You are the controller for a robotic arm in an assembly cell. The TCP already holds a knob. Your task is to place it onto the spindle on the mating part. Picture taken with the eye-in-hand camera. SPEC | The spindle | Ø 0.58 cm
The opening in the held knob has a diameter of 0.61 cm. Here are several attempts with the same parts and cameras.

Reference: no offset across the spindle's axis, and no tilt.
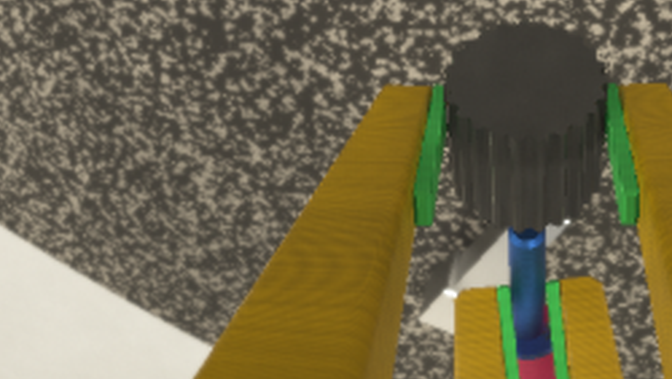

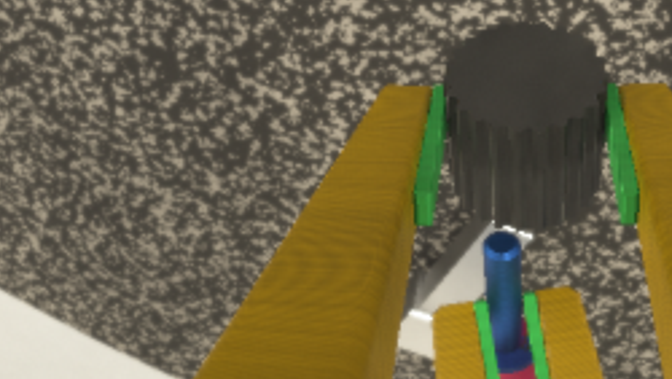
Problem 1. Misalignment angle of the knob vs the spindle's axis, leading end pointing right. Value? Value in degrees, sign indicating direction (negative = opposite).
0
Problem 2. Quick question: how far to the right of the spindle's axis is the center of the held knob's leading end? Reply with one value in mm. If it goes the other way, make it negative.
3.7
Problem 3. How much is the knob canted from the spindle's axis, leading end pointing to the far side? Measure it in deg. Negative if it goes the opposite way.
-3
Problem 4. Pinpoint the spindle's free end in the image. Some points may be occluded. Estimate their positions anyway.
[501, 242]

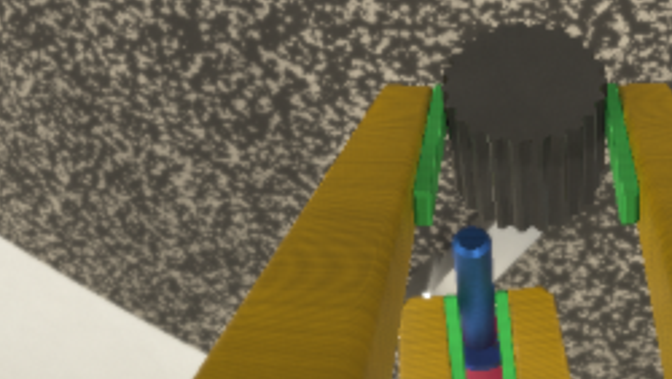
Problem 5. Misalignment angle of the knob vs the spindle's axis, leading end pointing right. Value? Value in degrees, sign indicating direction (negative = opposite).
2
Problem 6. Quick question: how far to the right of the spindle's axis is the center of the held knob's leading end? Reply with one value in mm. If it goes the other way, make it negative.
8.4
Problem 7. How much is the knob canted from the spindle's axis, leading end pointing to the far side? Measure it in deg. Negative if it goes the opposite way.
1
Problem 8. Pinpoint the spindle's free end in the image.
[471, 238]

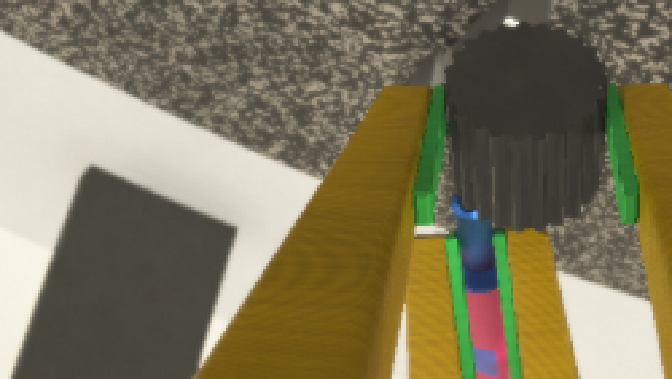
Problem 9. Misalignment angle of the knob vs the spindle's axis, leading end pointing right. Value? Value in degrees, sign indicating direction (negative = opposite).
-2
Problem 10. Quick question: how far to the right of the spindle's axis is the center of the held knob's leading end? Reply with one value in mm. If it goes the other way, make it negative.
8.5
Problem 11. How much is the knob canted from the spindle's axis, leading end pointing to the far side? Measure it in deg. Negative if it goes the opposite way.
-16
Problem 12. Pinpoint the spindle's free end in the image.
[470, 199]
